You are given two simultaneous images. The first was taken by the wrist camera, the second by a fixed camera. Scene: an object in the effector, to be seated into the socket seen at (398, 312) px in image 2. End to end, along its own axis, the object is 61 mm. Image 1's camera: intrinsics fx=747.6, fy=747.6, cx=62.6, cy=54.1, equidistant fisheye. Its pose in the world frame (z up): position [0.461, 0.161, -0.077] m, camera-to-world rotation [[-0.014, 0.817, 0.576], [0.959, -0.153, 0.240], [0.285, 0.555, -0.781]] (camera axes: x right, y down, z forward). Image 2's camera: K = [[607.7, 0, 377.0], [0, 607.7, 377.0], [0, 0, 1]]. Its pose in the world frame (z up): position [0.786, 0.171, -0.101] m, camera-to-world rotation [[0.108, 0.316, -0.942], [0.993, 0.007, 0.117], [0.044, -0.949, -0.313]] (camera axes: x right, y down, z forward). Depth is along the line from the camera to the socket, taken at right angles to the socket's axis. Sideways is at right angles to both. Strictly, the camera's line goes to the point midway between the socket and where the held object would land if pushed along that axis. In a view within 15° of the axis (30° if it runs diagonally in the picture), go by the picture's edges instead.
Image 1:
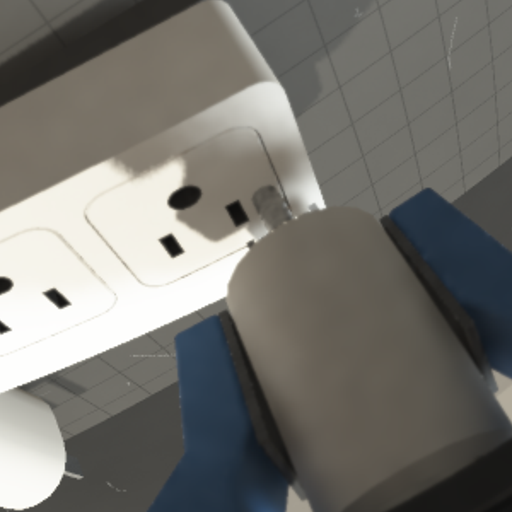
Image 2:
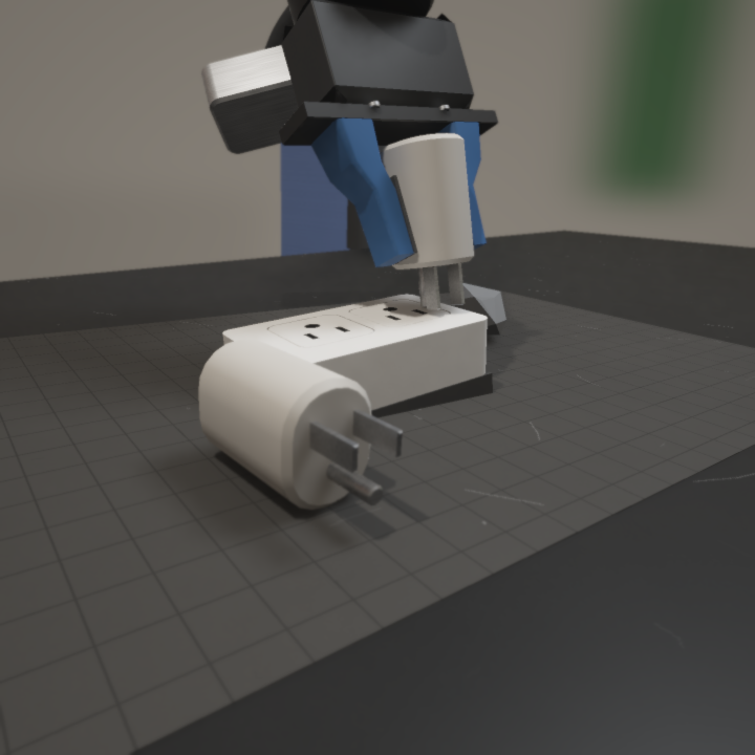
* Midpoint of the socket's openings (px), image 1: [195, 215]
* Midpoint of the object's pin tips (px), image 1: [275, 214]
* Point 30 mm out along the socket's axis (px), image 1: [258, 366]
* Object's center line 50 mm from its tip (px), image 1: [401, 447]
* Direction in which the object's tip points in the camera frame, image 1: [-0.14, -0.46, 0.88]
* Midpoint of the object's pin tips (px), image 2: [437, 307]
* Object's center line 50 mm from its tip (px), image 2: [423, 174]
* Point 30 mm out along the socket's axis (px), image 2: [396, 234]
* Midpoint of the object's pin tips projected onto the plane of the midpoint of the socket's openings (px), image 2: [437, 310]
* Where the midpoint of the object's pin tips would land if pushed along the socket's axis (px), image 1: [272, 208]

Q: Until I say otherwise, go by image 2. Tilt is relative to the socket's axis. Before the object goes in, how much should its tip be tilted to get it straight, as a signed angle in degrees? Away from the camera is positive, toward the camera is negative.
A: +9°

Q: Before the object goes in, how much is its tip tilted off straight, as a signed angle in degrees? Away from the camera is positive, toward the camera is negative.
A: -9°

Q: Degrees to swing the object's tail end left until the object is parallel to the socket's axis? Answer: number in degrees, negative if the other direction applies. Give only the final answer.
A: -5

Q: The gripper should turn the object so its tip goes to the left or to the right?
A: So the tip goes to the left.

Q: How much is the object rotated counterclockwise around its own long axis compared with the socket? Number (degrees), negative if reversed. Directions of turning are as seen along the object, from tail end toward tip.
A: 4
